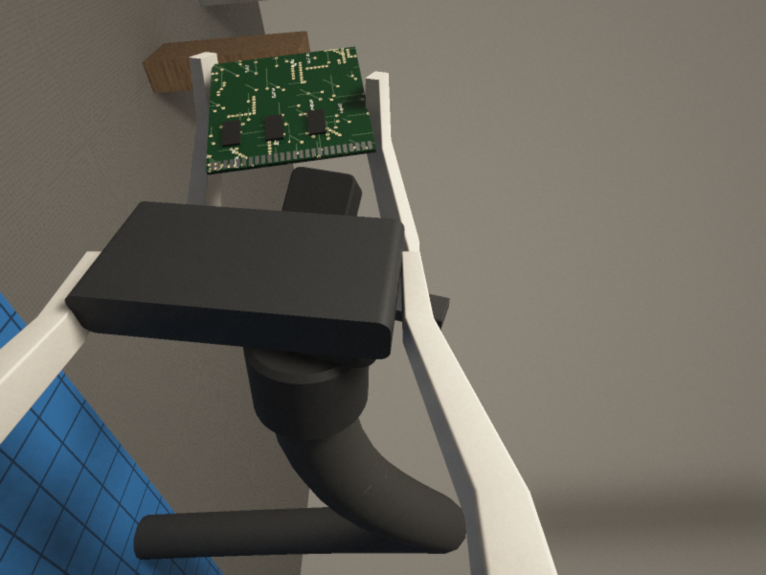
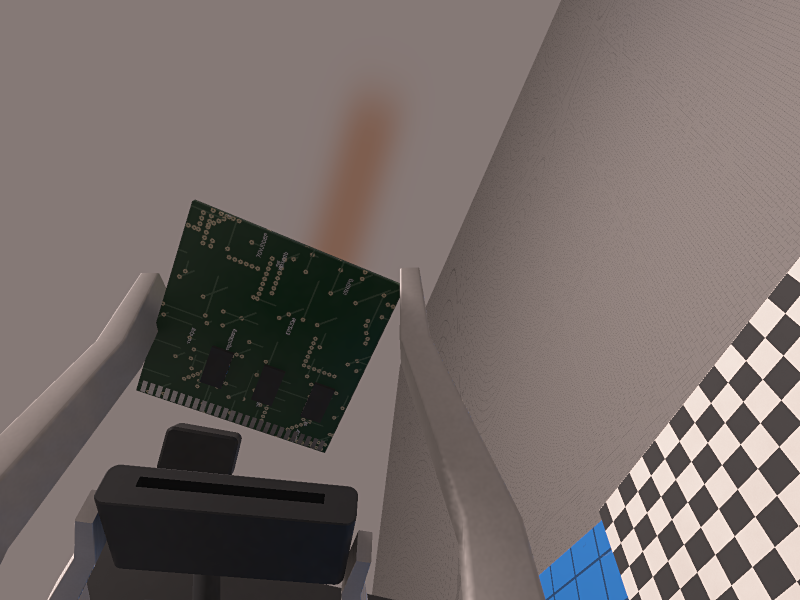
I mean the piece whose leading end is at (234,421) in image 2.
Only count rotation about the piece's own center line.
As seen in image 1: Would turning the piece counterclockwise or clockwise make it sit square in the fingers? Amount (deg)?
3 degrees counterclockwise

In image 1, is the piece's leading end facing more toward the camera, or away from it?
toward

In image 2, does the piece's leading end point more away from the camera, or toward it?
away
